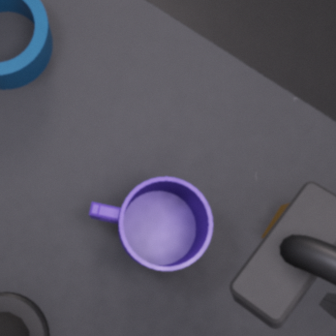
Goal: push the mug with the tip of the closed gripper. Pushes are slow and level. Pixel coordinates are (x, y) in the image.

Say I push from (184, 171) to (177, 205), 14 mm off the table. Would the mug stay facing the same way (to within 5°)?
No
